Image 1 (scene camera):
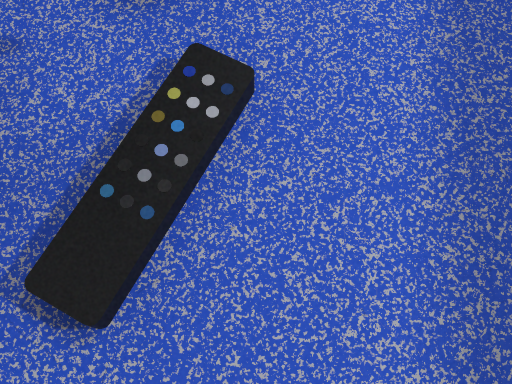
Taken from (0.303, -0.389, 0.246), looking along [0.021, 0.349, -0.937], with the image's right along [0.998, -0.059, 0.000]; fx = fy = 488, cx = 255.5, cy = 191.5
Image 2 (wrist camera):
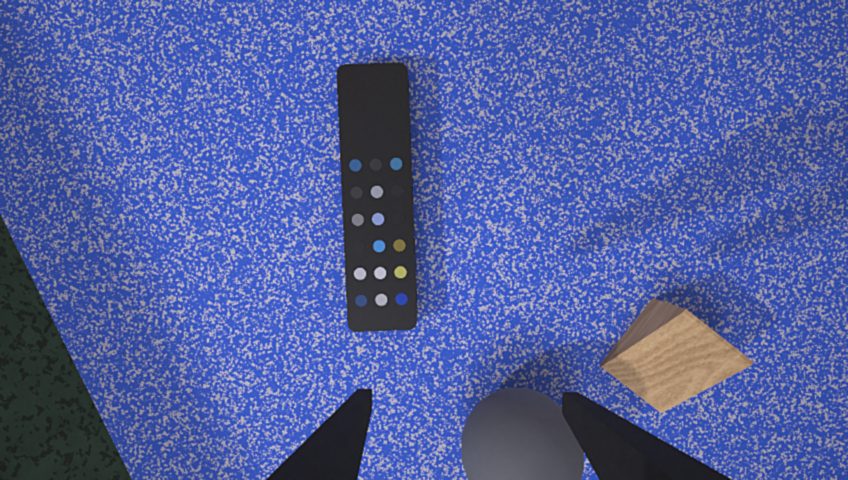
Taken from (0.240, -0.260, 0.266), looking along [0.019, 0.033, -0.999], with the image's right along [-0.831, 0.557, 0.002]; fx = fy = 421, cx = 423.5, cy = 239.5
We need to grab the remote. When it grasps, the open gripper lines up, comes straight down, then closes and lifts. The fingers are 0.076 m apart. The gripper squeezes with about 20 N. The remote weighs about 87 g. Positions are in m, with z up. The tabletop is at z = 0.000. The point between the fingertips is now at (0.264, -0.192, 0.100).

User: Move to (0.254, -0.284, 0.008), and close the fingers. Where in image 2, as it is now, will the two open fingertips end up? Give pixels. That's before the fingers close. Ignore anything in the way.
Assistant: (318, 203) and (443, 205)

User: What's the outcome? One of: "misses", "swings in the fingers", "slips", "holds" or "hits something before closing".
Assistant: holds

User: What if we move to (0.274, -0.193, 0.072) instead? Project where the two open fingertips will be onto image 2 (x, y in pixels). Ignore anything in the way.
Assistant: (359, 384) and (522, 386)

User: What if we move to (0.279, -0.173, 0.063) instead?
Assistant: (378, 414) and (533, 417)

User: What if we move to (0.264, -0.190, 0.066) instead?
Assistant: (382, 372) and (540, 374)

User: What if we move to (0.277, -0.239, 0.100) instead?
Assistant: (278, 319) and (469, 323)

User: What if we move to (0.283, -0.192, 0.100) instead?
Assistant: (332, 425) and (522, 428)

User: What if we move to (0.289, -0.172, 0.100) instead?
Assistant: (348, 472) and (537, 475)
